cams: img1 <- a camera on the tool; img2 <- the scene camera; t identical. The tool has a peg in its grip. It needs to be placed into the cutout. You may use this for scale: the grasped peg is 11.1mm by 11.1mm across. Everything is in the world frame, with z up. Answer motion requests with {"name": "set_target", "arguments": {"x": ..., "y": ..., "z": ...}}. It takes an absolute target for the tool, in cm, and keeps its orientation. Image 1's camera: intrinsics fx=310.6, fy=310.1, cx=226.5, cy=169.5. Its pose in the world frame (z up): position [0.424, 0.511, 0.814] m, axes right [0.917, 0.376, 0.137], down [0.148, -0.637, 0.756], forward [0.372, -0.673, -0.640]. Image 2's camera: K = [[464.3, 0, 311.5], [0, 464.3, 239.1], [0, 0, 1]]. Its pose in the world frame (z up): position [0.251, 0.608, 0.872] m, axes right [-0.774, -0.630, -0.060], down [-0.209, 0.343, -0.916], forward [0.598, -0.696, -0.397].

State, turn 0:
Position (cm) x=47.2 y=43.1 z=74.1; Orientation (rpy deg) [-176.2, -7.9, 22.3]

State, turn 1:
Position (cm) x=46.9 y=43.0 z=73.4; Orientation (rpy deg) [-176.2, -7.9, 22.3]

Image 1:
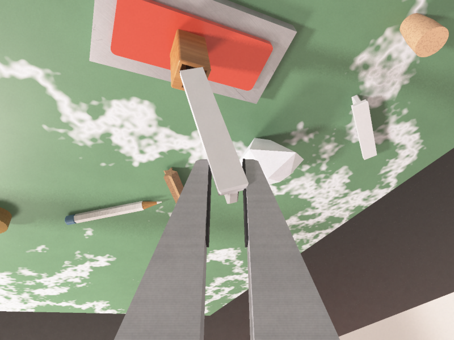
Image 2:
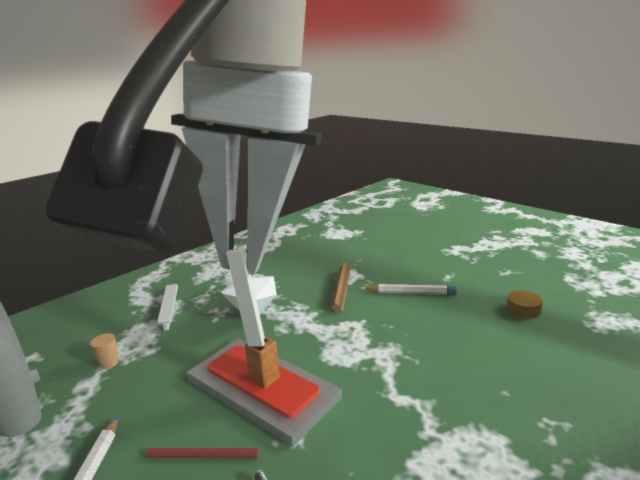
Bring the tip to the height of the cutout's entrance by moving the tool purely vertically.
{"name": "set_target", "arguments": {"x": 46.9, "y": 43.0, "z": 73.3}}
